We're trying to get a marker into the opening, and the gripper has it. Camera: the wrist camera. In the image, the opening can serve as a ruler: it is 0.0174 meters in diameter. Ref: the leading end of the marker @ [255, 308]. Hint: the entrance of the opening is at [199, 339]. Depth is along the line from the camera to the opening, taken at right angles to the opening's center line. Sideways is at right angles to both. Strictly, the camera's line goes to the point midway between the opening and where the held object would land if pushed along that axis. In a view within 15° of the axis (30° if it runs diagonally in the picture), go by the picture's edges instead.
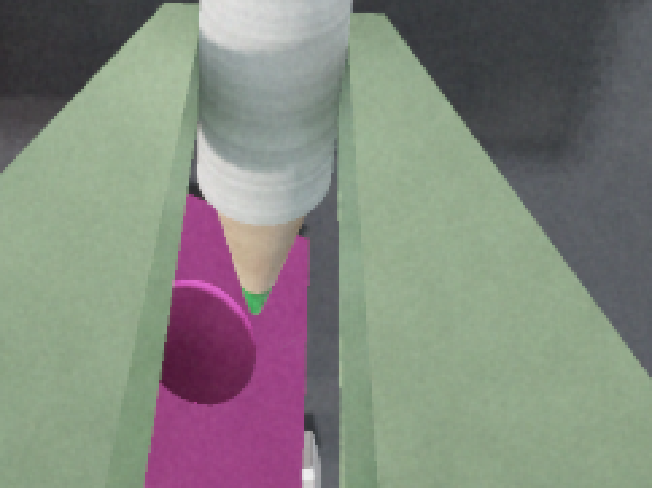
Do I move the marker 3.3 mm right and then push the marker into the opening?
Not yet. That move goes the wrong way. Tilt the marker's back end 20.7 degrees right and 13.4 degrees to the far side, pivoting on its leading end. Move the marker 3.3 mm left. Then slide it straight in.
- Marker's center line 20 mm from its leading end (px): [262, 203]
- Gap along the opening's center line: 11.2 mm
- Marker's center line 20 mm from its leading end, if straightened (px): [329, 214]
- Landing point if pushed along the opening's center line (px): [218, 356]
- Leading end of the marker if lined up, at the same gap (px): [236, 291]
